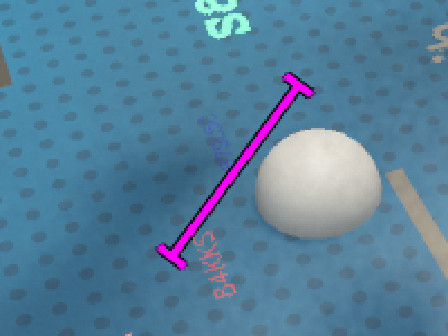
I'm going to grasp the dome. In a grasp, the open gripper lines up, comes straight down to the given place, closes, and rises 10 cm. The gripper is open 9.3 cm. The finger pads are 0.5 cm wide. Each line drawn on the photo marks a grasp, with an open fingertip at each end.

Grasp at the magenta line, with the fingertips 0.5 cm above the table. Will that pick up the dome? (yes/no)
no
